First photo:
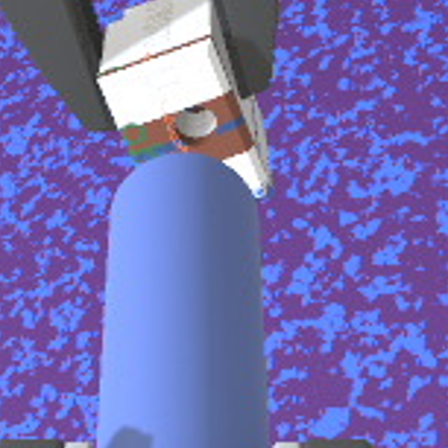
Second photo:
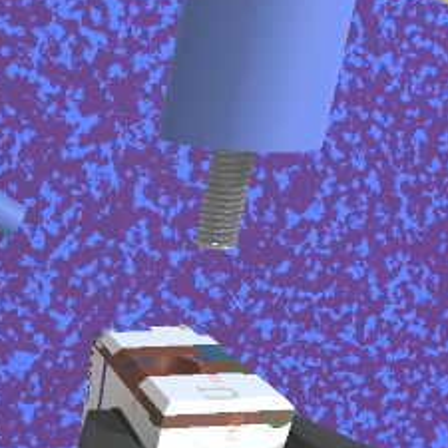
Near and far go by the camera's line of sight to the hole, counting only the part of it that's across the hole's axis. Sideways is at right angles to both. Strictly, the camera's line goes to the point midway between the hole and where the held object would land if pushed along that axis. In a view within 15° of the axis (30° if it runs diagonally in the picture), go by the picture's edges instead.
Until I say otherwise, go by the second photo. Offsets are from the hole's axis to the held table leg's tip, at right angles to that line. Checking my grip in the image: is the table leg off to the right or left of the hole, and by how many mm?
Right, 1.9 mm
